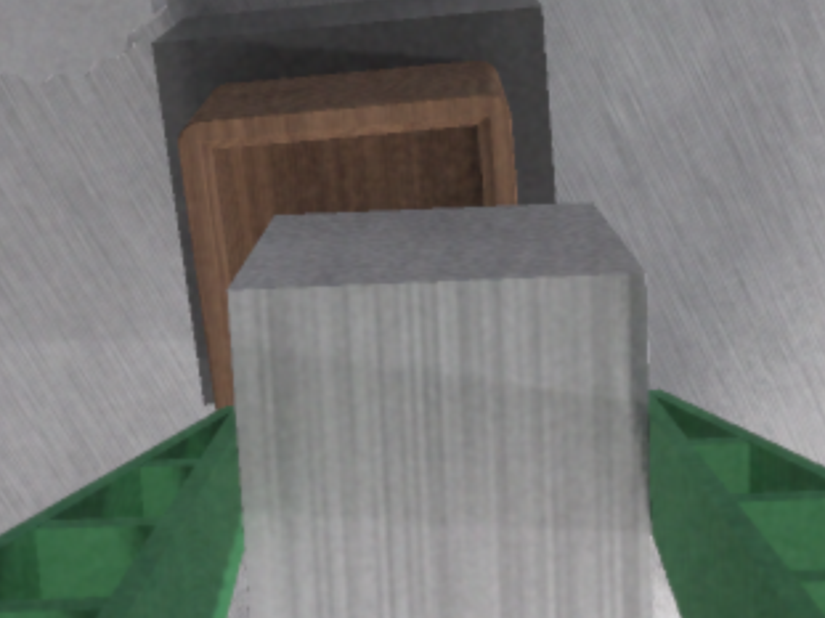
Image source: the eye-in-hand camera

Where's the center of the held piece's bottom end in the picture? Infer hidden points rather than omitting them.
(439, 362)

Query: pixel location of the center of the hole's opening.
(358, 267)

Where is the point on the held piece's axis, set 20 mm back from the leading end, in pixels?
(441, 405)

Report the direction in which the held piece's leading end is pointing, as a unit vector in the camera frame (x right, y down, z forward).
[0.01, -0.16, 0.99]

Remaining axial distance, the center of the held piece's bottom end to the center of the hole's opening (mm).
44.9 mm

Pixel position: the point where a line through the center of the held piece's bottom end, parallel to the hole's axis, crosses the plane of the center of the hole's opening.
(436, 266)

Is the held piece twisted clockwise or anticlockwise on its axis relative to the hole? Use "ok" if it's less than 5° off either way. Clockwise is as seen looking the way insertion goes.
ok

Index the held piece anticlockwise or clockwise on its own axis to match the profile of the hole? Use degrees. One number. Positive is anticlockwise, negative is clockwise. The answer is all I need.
3

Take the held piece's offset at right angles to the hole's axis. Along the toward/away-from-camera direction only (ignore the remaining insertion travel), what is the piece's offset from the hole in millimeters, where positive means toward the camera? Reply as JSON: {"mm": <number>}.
{"mm": 0.9}

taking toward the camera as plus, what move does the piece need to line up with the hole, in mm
-0.9 mm

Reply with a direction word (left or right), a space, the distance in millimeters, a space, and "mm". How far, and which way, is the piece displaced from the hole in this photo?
right 13.1 mm

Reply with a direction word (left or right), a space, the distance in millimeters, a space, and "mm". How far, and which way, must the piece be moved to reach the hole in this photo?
left 13.1 mm

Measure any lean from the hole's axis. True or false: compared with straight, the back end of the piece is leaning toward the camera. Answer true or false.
true
